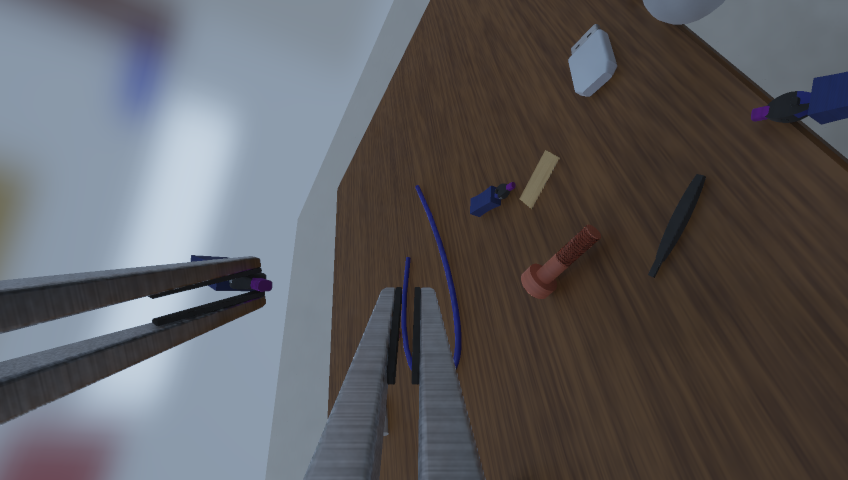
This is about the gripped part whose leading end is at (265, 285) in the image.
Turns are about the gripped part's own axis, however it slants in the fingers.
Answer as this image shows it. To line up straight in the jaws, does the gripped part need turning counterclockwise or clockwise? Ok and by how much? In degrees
16° counterclockwise

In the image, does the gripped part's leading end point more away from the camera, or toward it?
toward
